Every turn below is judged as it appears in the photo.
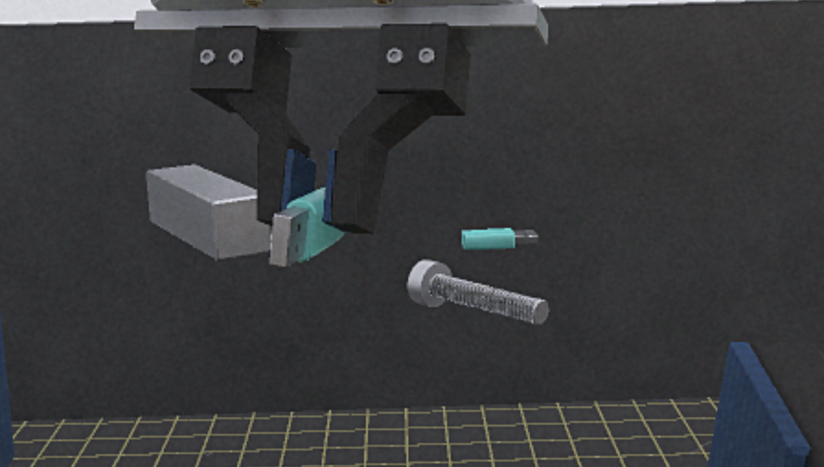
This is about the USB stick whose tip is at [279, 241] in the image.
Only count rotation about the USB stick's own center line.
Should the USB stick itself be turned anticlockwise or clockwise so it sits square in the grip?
Anticlockwise
